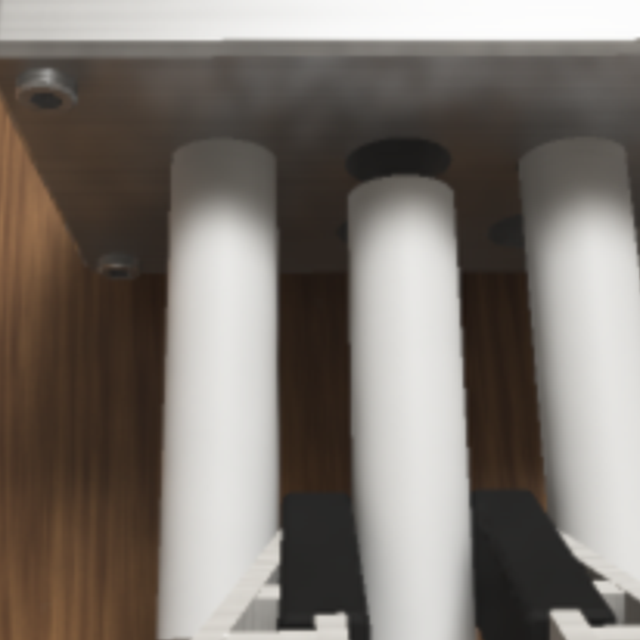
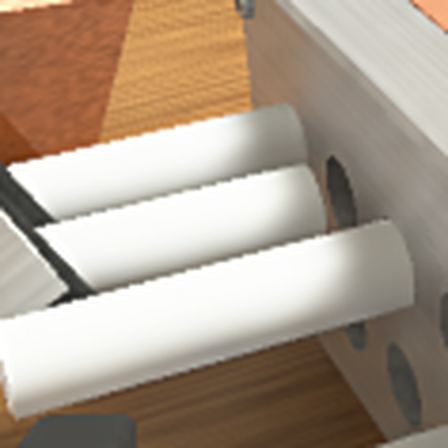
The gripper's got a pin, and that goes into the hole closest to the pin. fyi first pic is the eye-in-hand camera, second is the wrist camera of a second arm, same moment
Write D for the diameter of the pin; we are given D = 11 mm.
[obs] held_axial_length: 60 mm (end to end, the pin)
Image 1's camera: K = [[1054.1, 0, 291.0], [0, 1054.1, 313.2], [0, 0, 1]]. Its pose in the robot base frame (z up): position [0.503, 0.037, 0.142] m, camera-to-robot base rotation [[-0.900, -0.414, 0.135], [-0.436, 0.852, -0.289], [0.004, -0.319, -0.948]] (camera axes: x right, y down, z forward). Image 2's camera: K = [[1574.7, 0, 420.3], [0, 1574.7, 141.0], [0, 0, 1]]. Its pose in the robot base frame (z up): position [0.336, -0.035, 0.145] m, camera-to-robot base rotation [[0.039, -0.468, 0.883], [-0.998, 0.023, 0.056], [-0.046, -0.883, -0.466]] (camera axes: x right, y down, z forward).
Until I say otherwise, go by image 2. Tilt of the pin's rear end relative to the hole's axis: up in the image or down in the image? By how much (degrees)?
0°
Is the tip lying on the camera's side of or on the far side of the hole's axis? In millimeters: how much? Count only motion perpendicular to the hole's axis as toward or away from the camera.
0 mm
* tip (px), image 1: (400, 198)
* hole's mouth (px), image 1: (397, 163)
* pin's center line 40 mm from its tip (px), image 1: (414, 595)
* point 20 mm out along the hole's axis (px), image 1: (405, 344)
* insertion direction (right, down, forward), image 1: [-0.01, -0.95, 0.32]
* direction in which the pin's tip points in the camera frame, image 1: [0.00, -0.95, 0.32]
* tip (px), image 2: (312, 204)
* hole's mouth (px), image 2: (341, 197)
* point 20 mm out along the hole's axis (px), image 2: (195, 234)
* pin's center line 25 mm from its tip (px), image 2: (124, 252)
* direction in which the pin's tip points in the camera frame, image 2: [0.92, -0.22, 0.33]
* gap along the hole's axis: 4 mm
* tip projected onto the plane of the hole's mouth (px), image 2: (341, 197)
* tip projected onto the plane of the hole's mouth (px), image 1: (398, 162)
